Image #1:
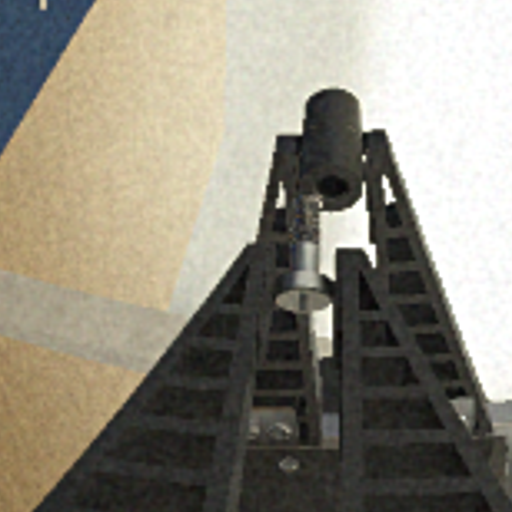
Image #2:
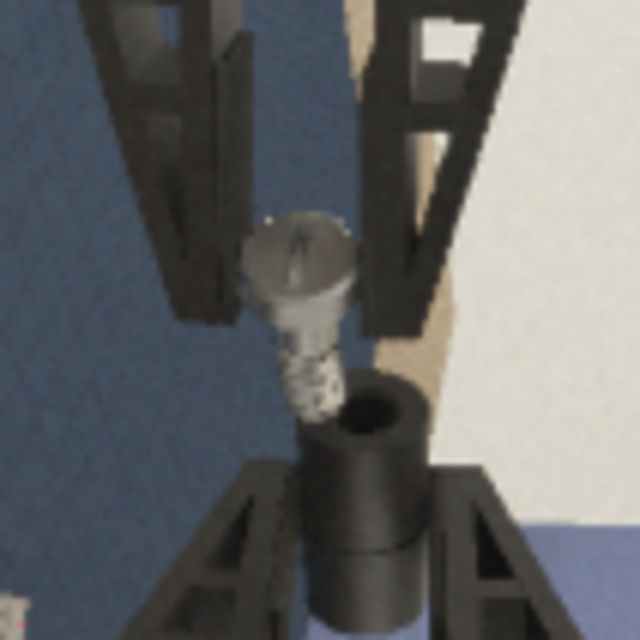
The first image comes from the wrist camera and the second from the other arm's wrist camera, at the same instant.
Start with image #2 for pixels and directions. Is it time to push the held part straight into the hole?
Not yet. Swing the held part's rear end 15.2° away from the viewer, pivoting on its tip. Move the held part 5 mm to the right and 1 mm away from the viewer. Then slide it straight in.
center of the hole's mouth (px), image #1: [331, 189]
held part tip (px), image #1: [307, 203]
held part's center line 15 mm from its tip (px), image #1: [305, 263]
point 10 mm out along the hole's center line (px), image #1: [330, 220]
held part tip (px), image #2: [313, 398]
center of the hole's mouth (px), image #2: [363, 409]
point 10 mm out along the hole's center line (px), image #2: [362, 336]
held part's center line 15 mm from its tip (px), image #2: [304, 312]
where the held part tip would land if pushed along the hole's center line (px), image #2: [314, 417]
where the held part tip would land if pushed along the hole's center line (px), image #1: [307, 195]
